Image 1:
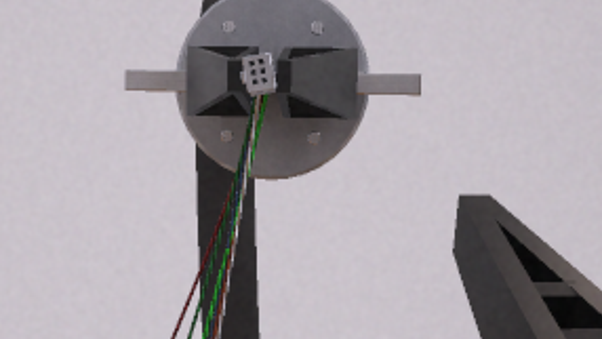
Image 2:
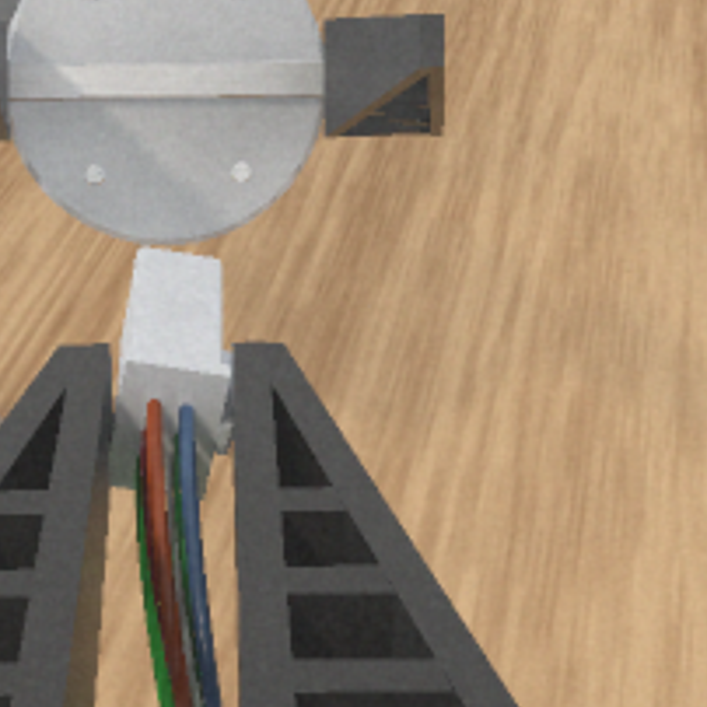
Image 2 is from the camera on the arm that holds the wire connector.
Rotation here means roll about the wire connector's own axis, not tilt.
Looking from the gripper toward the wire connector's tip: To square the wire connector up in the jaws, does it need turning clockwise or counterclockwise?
Counterclockwise
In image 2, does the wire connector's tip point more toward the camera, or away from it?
Away
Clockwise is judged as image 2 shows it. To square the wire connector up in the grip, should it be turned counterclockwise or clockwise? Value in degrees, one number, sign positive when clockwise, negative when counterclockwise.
-11
